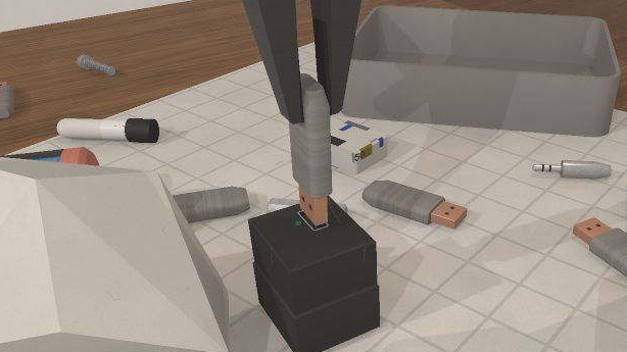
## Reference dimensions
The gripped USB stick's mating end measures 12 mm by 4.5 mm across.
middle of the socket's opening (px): (312, 219)
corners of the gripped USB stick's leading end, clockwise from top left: (299, 207), (311, 203), (328, 222), (315, 226)

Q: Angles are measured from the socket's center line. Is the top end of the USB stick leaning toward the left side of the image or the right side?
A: Right side

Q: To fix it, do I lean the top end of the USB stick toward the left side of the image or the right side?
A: Left side

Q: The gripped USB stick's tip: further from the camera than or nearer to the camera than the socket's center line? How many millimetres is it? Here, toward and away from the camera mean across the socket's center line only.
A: 1.8 mm nearer
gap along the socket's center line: 2.7 mm

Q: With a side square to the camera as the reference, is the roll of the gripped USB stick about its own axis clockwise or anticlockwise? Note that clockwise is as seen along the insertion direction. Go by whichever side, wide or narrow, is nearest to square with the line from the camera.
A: anticlockwise
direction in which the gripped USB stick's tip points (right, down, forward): [-0.05, 0.79, 0.61]

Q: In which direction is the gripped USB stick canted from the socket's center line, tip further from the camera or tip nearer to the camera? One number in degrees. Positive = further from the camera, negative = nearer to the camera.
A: 4
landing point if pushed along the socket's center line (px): (314, 221)
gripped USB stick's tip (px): (313, 214)
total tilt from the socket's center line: 4 degrees
